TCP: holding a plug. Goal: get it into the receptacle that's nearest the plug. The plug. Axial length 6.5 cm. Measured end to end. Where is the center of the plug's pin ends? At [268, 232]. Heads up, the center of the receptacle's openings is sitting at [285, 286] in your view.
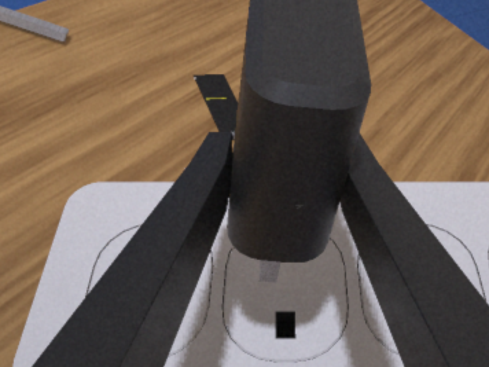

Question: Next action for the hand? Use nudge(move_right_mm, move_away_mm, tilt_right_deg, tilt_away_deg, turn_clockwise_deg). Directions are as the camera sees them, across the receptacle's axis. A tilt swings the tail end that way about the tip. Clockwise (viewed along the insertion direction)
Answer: nudge(4.1, -1.6, -7, -1, 0)
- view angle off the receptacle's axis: 31.7°
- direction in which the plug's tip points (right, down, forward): [-0.13, 0.77, 0.62]
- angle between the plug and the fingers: 67.3°
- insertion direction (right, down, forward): [0.00, 0.77, 0.63]
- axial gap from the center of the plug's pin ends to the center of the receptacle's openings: 21.4 mm
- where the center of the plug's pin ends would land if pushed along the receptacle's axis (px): [269, 280]
